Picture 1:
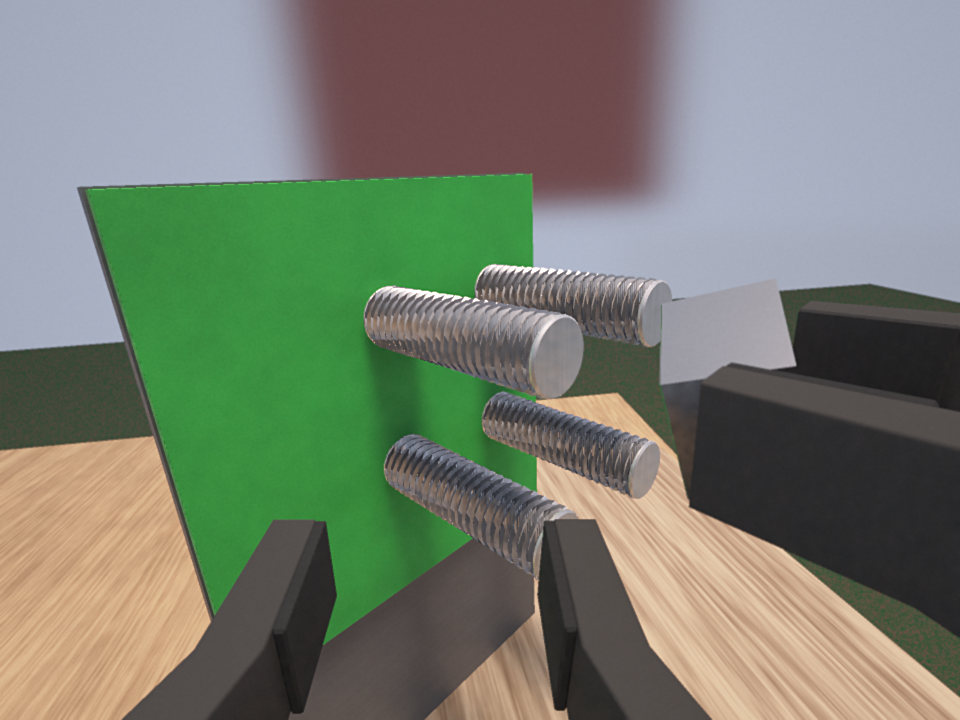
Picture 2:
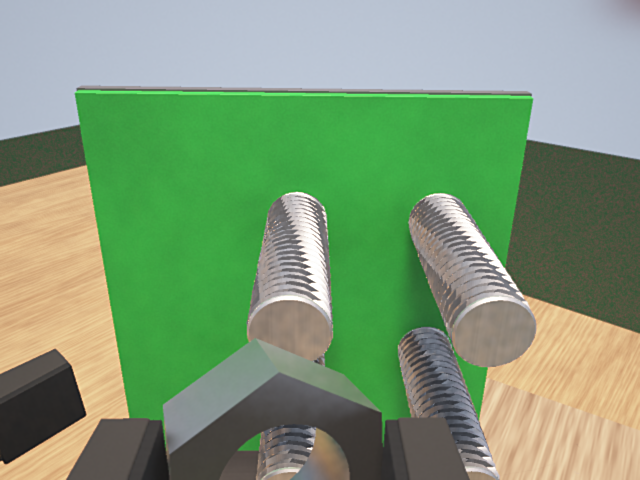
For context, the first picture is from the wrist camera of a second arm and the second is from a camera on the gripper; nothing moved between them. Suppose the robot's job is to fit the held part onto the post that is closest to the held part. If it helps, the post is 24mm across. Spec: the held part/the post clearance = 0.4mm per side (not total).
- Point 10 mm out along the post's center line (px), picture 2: (288, 357)
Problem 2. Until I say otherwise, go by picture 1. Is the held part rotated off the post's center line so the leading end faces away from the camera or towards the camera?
Towards
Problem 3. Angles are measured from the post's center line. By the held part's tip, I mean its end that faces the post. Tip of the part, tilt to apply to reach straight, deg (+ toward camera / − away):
-9.7°
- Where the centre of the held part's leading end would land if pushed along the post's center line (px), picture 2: (271, 339)
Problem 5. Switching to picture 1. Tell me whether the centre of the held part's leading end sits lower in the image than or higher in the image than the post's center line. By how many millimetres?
Lower, 3.6 mm
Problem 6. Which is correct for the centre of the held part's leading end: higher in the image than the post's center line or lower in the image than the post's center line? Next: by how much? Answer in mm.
Lower, 3.6 mm
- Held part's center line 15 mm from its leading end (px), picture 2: (277, 474)
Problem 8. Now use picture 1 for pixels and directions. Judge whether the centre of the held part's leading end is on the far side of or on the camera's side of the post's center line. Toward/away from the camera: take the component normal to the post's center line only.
Camera's side
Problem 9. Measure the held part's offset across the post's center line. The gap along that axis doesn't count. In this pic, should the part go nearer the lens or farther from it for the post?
Farther
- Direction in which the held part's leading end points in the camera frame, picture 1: [-0.84, 0.17, 0.51]
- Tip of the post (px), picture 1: (560, 358)
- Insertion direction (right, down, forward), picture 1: [-0.71, -0.20, 0.68]
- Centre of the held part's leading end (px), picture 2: (260, 438)
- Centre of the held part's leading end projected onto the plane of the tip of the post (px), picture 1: (549, 369)
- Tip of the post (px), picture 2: (289, 334)
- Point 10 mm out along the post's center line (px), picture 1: (592, 365)
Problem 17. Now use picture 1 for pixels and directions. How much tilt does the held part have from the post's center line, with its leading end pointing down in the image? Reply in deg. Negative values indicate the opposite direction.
22.7
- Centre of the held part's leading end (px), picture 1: (684, 405)
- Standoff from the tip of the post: 35.6 mm
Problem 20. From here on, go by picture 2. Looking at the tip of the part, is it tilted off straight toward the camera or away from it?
Away
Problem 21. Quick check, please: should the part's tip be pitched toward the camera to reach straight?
Yes
